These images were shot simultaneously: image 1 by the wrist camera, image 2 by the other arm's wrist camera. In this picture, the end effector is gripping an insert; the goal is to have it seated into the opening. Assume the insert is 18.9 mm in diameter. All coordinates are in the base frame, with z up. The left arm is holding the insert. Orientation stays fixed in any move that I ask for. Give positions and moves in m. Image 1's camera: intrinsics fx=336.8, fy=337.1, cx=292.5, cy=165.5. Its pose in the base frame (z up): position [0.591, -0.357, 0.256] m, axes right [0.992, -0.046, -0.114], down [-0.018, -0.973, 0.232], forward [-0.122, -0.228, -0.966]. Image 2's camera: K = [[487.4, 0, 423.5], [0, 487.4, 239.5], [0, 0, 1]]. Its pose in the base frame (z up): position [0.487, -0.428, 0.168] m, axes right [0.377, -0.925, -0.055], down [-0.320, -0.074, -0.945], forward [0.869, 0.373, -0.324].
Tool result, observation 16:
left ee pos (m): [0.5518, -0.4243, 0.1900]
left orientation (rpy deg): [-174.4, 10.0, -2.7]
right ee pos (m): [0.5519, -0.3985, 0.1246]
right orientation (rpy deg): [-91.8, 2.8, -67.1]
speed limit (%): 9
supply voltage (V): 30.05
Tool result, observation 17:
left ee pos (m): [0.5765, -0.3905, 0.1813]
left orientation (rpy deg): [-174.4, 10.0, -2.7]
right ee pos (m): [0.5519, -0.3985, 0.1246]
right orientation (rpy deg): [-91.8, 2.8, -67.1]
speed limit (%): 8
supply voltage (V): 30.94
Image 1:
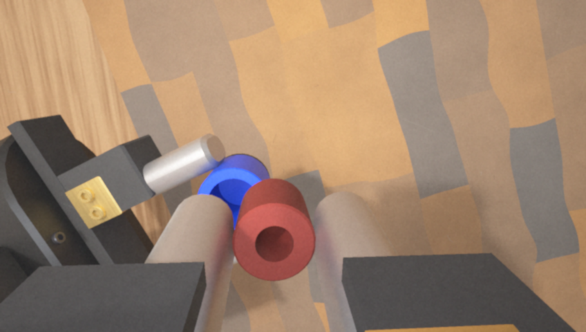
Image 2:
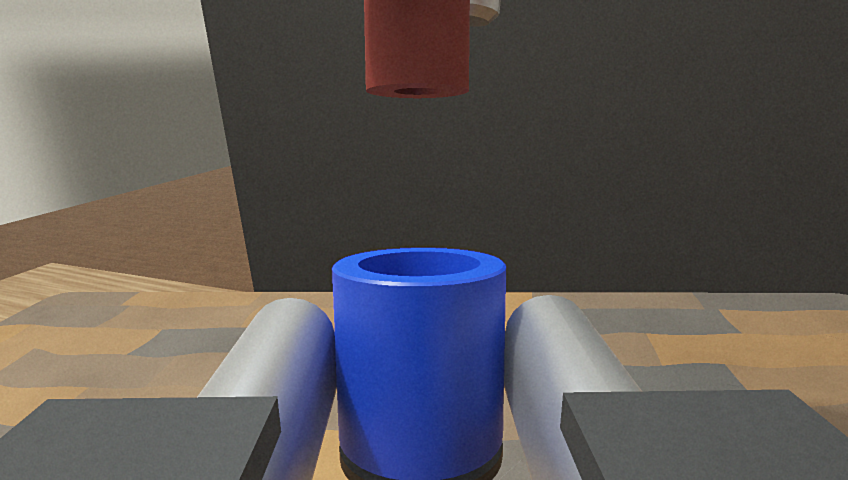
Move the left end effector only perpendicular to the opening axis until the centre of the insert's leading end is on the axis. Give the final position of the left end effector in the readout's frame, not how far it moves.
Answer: [0.5616, -0.3970, 0.1841]
